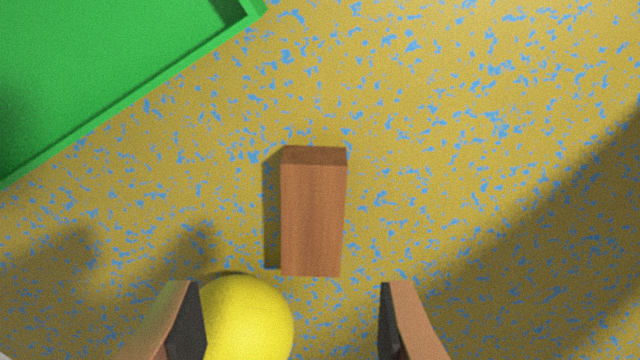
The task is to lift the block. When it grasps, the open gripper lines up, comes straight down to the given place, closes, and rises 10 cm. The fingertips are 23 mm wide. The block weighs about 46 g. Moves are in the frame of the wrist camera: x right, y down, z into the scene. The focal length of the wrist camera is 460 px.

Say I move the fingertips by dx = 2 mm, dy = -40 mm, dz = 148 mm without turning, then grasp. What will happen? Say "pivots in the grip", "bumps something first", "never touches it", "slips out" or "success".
success
